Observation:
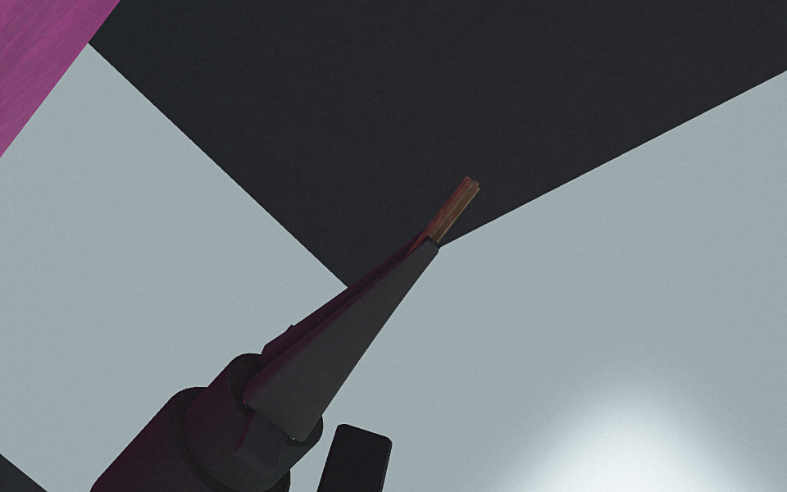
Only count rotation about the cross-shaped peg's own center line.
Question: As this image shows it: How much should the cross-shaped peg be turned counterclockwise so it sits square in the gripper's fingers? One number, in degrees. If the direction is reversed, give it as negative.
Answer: 31.4
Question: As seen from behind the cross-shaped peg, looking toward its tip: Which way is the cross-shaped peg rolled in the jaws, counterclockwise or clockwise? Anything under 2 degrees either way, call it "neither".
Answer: counterclockwise
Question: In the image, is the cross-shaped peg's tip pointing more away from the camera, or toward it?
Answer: toward
